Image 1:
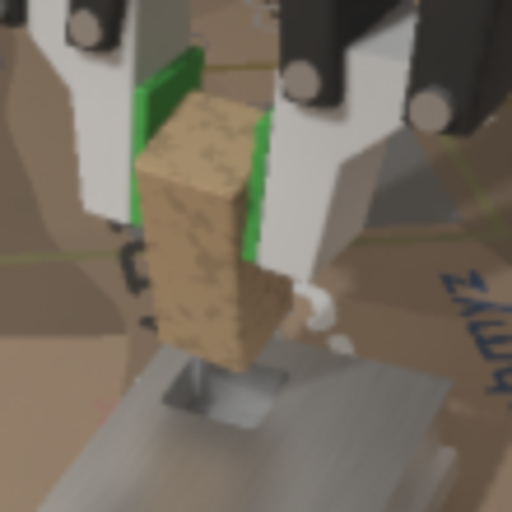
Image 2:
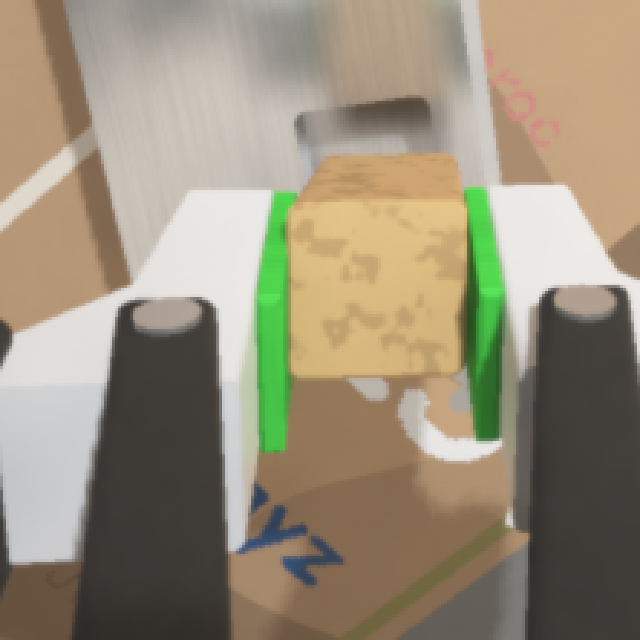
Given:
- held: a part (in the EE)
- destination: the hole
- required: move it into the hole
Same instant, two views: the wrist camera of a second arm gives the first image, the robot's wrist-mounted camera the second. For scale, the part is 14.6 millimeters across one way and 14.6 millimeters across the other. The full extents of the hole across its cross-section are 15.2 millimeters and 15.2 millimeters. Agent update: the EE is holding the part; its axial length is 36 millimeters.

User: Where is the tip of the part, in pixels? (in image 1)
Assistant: (225, 322)

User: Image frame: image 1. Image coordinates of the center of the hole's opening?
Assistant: (225, 388)

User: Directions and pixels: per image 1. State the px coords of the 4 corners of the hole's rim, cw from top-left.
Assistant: (197, 348), (293, 372), (255, 430), (156, 403)

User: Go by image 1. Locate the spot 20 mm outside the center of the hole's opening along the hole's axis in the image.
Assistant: (236, 274)

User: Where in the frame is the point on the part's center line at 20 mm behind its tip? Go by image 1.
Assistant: (218, 229)

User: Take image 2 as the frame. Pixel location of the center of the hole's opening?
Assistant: (370, 164)

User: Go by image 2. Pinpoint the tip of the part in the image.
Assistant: (390, 220)

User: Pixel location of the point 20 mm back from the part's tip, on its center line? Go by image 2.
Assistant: (384, 253)

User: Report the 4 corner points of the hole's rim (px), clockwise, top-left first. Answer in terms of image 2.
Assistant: (291, 113), (427, 94), (445, 213), (314, 234)

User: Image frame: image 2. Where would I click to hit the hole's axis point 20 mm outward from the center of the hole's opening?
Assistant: (369, 246)

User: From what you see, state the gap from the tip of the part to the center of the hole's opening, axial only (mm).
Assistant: 10 mm

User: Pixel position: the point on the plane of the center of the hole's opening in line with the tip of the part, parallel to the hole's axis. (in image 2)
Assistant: (389, 182)

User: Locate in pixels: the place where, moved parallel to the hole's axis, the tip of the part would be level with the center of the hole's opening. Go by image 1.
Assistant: (220, 375)

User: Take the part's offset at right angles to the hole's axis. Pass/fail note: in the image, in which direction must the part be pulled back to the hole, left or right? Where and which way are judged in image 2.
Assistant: Left

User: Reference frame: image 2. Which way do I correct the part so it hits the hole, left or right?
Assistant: left

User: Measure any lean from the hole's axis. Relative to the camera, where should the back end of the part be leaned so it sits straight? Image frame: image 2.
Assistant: Away from the camera

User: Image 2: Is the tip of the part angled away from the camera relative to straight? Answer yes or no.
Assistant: yes

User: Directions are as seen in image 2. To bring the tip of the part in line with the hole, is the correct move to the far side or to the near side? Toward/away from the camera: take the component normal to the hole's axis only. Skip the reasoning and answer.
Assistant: near side

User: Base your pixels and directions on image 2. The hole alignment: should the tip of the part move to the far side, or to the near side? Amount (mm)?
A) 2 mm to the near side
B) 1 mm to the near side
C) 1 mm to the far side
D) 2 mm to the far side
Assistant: A

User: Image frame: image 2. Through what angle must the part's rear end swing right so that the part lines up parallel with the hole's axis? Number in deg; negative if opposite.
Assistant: 2.1

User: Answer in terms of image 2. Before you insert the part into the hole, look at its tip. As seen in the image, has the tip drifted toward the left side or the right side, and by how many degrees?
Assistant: The right side, 2.1 degrees

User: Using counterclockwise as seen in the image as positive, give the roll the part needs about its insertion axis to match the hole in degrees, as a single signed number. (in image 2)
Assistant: 8.4

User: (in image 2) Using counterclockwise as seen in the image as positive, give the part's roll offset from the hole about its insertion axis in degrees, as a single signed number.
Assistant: -8.4

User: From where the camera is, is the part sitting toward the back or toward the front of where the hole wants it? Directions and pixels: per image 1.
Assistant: back

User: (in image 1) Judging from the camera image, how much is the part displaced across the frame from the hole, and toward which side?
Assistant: 1 mm toward the left

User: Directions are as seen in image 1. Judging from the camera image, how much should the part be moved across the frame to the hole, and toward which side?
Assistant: 1 mm toward the right
